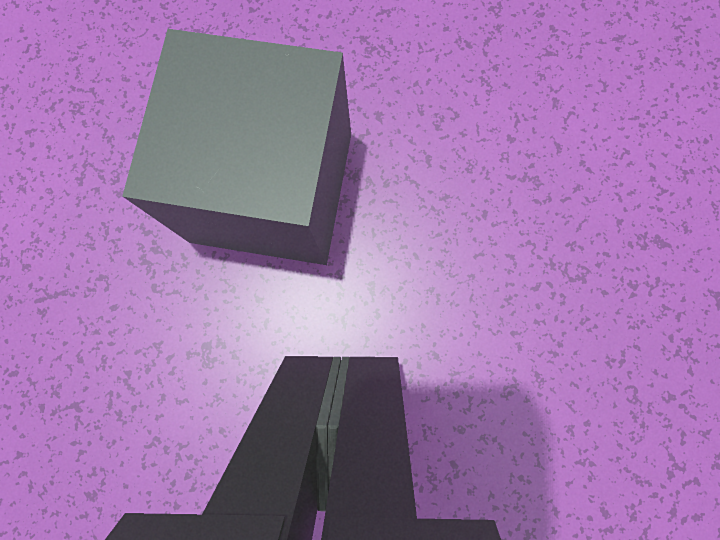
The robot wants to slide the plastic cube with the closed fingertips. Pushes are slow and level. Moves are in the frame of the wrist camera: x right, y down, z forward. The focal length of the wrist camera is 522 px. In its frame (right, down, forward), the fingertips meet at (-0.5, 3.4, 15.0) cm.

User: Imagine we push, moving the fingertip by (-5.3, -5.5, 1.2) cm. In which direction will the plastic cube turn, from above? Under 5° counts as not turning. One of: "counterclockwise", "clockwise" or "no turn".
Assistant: clockwise

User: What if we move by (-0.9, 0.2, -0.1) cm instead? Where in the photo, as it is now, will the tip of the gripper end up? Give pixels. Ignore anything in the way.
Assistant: (309, 396)
